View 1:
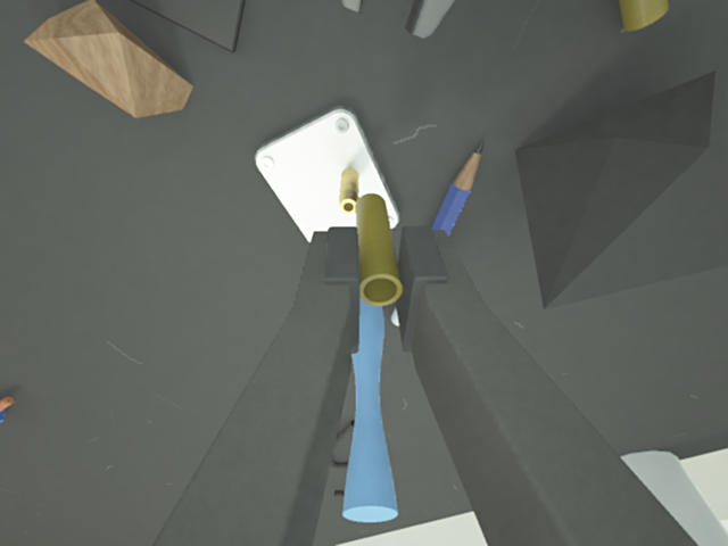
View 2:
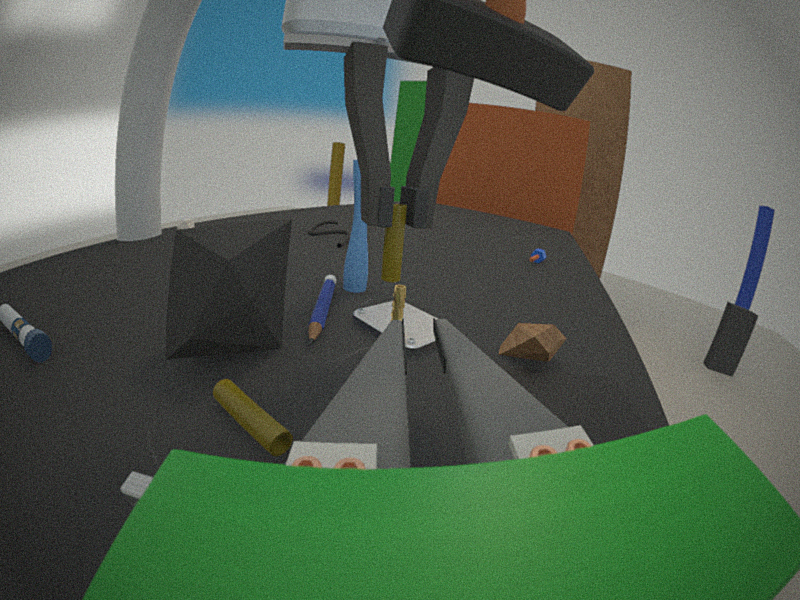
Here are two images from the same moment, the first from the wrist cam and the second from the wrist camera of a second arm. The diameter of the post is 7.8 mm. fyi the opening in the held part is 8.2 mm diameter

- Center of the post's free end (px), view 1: (348, 207)
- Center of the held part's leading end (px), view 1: (370, 206)
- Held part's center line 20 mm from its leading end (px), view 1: (374, 241)
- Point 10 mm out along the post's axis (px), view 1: (347, 222)
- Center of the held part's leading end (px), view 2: (390, 279)
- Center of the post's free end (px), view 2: (400, 286)
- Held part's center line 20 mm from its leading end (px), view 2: (393, 243)
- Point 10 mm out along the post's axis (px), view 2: (402, 269)
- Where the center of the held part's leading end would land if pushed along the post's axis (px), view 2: (389, 288)
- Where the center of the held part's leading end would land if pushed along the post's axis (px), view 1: (370, 199)

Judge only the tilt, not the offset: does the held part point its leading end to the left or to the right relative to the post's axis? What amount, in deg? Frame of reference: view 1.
2° left

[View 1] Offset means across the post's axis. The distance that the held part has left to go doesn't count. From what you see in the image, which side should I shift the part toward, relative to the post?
The left

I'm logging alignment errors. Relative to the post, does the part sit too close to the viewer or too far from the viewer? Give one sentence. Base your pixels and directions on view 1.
It sits too close to the viewer.

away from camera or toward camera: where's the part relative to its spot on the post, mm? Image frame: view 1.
toward camera, 3.1 mm

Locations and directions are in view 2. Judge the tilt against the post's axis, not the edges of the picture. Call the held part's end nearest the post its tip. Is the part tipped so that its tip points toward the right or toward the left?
Its tip points toward the right.

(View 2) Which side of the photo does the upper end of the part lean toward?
The left.
